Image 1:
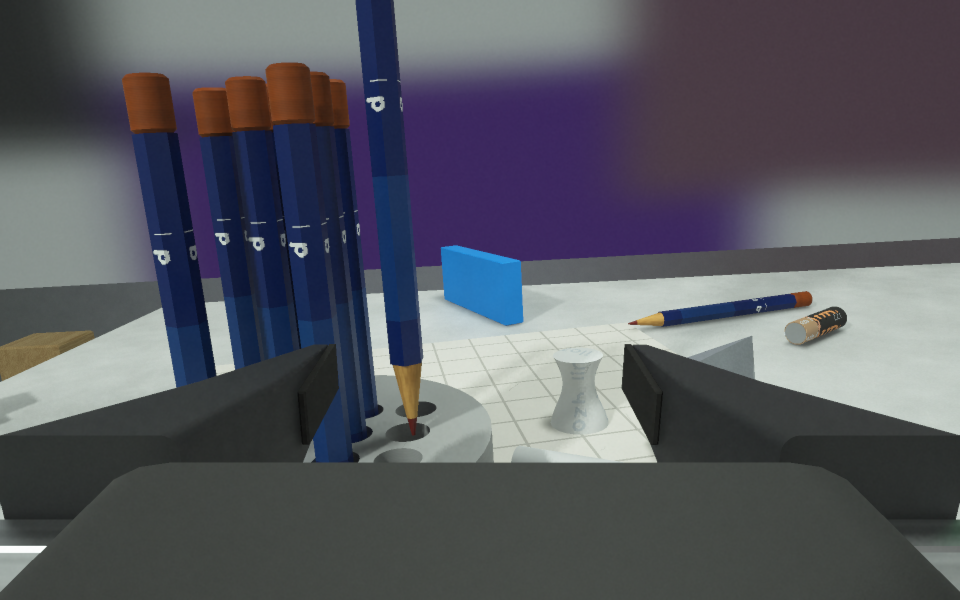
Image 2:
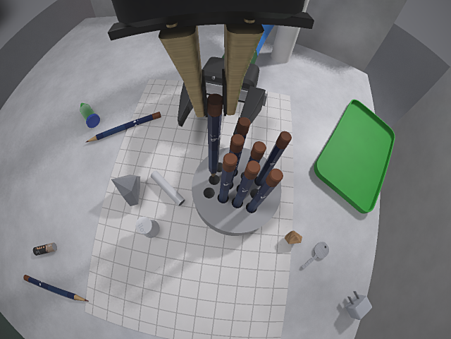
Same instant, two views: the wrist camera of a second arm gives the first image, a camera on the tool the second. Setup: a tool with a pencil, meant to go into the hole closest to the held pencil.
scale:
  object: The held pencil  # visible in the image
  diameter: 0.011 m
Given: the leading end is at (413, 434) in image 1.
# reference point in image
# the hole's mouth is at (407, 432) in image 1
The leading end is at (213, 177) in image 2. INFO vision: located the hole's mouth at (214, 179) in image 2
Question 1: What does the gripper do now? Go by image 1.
Move the pencil 1.8 mm left and 2.9 mm away from the camera. Then slide it straight in.
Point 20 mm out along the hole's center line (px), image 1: (402, 373)
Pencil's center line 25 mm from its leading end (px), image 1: (406, 359)
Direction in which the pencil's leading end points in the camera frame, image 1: [0.06, 0.97, 0.23]
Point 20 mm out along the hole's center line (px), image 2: (214, 173)
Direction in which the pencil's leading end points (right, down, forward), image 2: [-0.06, 0.39, 0.92]
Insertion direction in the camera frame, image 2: [-0.06, 0.39, 0.92]
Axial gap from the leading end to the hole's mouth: 0.1 mm
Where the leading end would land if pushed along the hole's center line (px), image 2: (213, 177)
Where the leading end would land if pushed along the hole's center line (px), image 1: (413, 435)
